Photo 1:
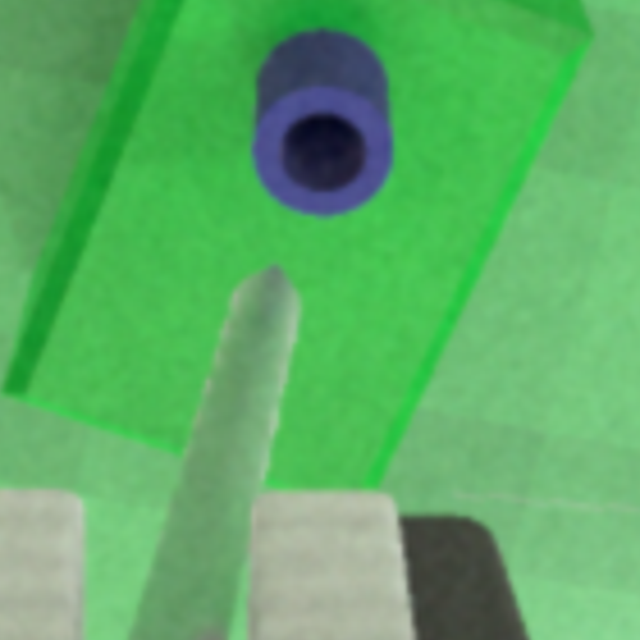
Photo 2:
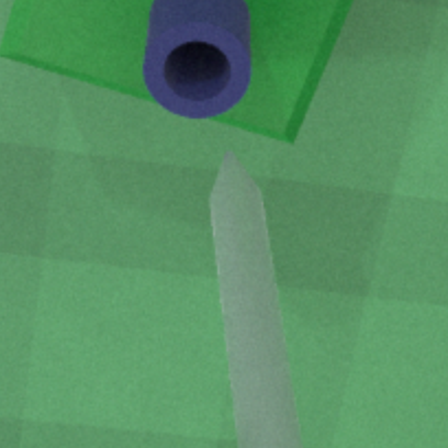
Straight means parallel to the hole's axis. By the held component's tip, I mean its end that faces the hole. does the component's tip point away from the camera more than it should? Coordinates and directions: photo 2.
no

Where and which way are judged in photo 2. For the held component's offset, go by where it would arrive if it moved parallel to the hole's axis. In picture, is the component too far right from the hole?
Yes

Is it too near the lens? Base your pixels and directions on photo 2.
Yes

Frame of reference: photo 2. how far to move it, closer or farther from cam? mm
farther, 0.6 mm

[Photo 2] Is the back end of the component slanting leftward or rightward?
It slants rightward.

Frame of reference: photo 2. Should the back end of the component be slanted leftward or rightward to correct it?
It should be slanted leftward.
